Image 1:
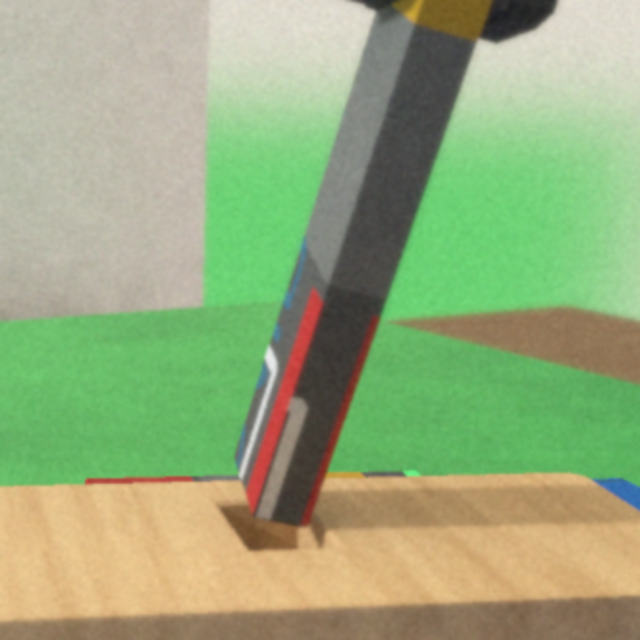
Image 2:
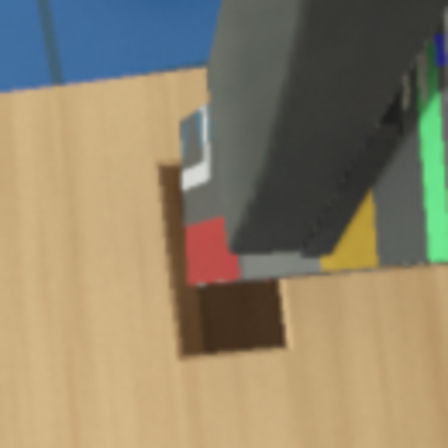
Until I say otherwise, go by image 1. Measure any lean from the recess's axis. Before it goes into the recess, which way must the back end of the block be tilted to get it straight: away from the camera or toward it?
The back end must be tilted 7.8° away from the camera.
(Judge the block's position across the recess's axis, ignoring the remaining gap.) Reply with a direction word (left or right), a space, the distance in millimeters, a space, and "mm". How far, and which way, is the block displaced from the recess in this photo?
left 1.0 mm
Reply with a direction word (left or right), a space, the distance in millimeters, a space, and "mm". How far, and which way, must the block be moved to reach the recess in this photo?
right 1.0 mm
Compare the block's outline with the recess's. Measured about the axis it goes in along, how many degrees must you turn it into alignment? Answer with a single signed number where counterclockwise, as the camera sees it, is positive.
+2.1 degrees
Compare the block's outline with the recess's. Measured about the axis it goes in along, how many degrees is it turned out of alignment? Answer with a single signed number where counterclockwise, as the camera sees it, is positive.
-2.1 degrees
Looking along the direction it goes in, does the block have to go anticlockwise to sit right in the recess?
Yes
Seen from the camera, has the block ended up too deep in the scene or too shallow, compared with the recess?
Too deep
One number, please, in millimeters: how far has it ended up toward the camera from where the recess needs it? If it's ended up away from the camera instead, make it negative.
-4.3 mm
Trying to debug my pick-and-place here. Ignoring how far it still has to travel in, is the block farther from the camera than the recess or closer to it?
Farther
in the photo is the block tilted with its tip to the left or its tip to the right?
left
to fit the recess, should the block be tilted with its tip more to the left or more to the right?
right
